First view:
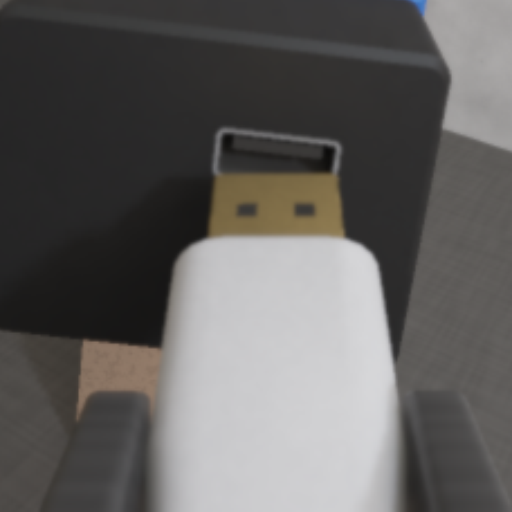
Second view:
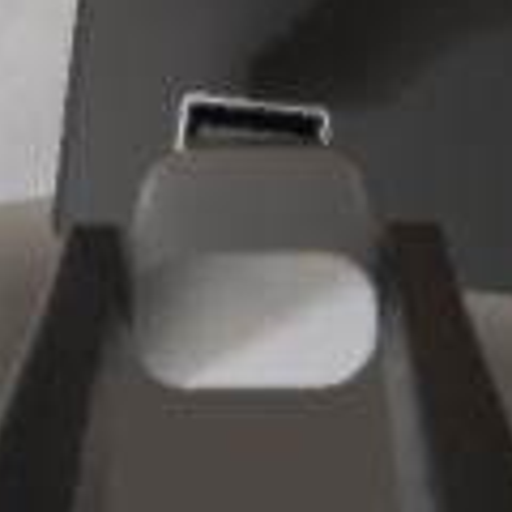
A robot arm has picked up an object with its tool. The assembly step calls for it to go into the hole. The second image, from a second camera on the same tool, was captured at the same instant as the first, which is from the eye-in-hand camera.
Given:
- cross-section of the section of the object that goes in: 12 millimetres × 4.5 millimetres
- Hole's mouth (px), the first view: (276, 159)
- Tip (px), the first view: (275, 191)
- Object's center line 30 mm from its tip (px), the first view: (276, 470)
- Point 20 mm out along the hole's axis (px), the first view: (274, 269)
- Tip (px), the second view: (254, 163)
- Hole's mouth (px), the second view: (253, 132)
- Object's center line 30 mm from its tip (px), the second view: (253, 287)
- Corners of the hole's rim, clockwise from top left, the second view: (187, 98), (325, 114), (317, 165), (181, 150)
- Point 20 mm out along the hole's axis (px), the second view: (255, 232)
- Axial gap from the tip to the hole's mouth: 6.9 mm
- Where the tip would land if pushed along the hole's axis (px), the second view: (253, 132)
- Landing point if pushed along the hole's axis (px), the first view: (276, 159)
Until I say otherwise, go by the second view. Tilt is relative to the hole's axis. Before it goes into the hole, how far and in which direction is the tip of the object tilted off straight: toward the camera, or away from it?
7.8° away from the camera
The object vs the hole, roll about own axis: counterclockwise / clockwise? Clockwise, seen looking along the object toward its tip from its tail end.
Counterclockwise
